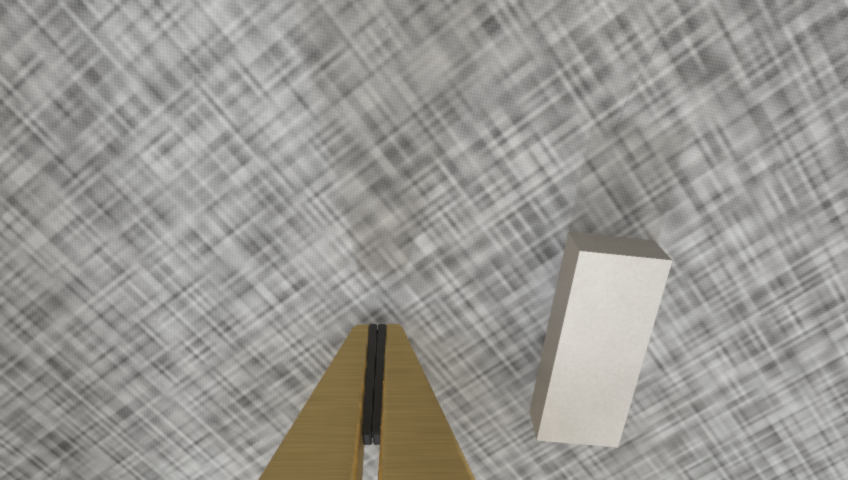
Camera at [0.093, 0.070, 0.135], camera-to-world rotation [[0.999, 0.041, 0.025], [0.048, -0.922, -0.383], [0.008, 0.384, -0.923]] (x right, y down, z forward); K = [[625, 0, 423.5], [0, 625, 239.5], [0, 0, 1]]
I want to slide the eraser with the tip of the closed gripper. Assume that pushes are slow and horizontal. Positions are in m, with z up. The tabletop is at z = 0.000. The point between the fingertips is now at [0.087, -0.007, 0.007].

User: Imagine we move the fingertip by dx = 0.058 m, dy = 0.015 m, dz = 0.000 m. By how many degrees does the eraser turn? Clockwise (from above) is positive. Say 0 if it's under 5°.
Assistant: 40

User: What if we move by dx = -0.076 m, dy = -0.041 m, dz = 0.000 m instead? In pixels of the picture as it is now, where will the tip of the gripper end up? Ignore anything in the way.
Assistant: [80, 455]

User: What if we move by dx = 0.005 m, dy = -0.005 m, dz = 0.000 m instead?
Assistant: [400, 347]

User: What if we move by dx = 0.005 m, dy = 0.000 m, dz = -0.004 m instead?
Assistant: [401, 322]
